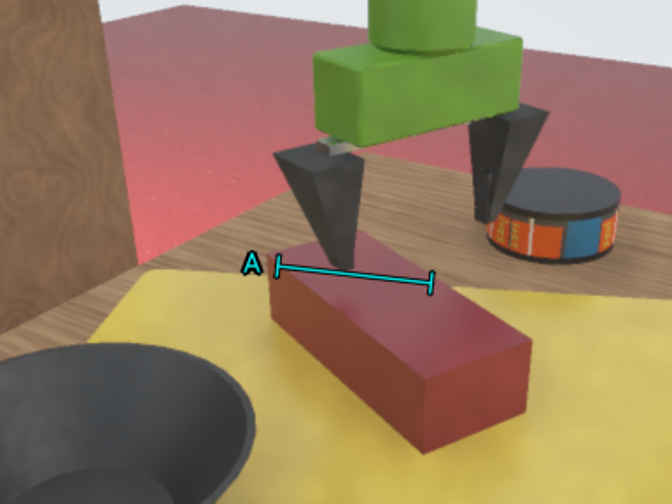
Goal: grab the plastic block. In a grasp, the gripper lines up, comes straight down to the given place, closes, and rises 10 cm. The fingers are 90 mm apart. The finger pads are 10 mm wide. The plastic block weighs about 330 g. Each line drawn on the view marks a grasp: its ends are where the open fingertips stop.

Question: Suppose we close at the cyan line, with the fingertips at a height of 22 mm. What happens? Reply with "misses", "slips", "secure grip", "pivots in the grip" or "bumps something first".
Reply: slips
